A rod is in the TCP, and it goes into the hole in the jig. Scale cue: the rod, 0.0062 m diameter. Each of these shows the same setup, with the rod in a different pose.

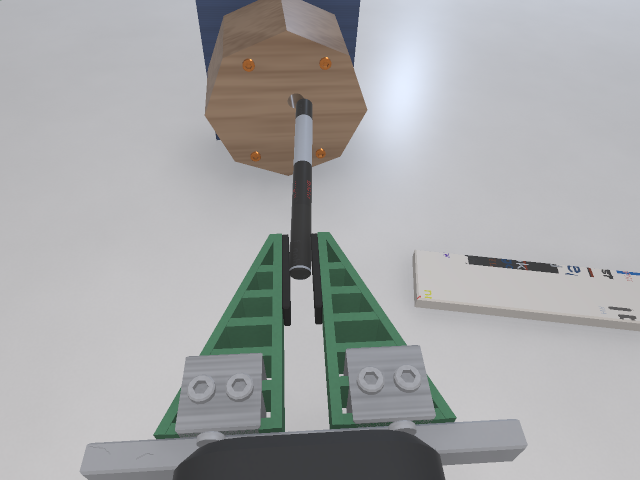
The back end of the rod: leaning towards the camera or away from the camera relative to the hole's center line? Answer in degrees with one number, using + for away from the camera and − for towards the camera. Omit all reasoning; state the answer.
5
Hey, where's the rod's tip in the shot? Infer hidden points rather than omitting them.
[304, 104]
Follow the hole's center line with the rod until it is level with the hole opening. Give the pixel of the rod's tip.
[302, 94]

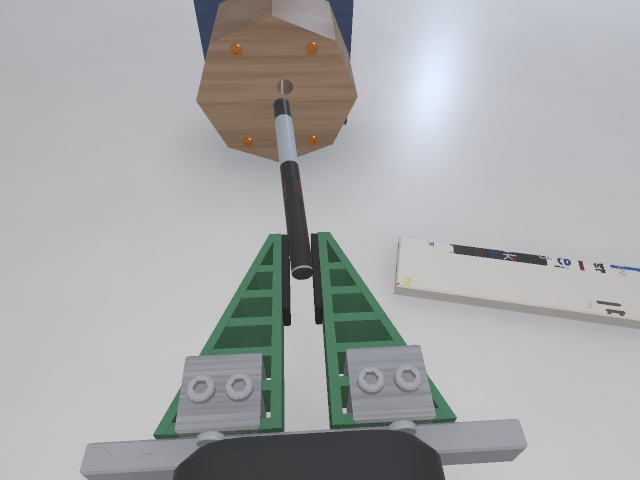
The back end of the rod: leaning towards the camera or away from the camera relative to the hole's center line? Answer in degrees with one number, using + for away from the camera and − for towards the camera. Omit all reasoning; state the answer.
6
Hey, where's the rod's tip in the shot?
[281, 104]
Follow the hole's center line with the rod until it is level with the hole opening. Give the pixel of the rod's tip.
[281, 86]

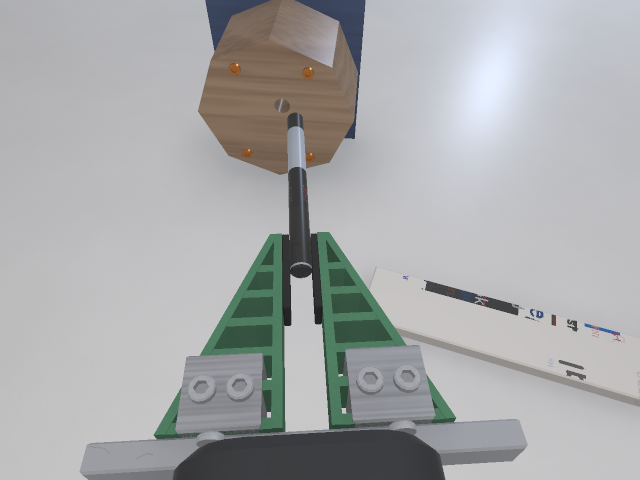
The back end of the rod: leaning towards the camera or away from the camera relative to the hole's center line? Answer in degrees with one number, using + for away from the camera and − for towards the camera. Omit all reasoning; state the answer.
-5
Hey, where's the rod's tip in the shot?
[295, 118]
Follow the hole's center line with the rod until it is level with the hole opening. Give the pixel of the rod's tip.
[298, 104]

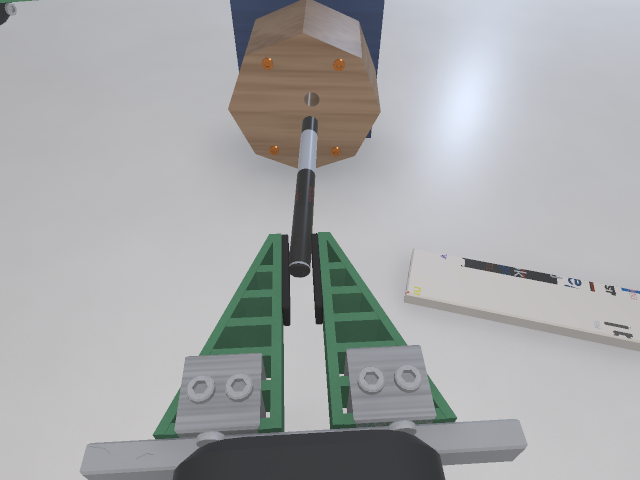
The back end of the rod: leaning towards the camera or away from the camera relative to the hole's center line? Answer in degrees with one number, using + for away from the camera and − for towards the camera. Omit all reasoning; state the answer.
0
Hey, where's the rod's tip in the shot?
[310, 122]
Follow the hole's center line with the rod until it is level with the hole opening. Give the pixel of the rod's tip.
[311, 99]

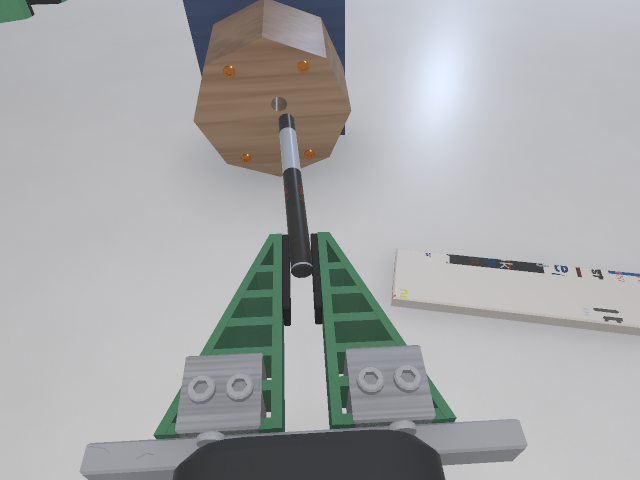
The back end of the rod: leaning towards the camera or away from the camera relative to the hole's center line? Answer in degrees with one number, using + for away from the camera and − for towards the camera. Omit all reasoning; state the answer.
0
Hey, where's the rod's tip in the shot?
[286, 119]
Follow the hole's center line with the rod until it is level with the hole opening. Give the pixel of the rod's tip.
[286, 104]

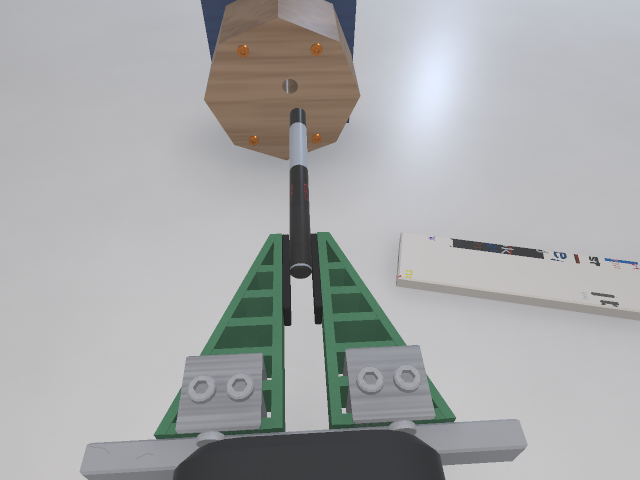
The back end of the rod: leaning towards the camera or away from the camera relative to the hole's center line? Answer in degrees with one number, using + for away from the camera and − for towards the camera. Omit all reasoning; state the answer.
2
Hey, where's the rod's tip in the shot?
[297, 114]
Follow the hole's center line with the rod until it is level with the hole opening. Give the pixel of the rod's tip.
[296, 89]
